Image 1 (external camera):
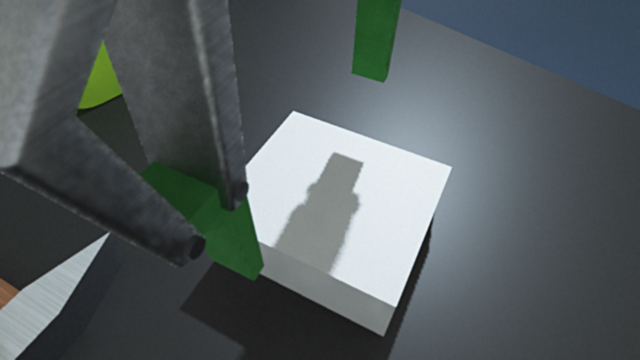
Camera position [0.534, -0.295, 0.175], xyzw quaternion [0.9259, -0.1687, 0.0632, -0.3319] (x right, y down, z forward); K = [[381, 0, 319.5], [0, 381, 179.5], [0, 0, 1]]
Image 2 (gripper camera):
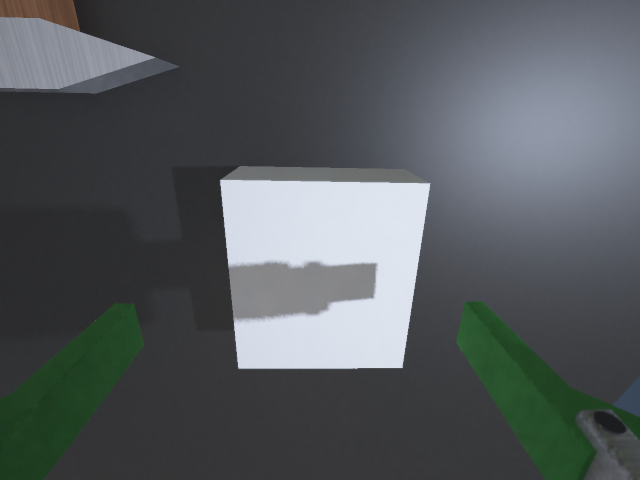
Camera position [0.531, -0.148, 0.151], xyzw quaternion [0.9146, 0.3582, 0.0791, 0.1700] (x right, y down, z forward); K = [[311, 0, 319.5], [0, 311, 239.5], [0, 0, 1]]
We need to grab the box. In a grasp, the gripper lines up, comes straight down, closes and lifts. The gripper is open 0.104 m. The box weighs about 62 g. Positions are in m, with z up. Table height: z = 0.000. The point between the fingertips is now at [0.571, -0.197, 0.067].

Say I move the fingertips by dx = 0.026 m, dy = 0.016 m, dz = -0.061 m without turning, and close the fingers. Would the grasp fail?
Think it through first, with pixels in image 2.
Open fingertips: [262, 259] and [463, 259]
Their height above the table: 0.006 m
Way in: a finger hits the box at [252, 304].
Answer: Yes.

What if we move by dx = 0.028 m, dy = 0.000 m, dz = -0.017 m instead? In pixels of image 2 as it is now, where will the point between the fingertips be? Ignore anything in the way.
[355, 336]

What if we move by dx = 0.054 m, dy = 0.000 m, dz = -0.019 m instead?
[398, 367]

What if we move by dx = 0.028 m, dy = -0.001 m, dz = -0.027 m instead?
[350, 322]

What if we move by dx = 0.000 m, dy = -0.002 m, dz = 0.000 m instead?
[297, 328]
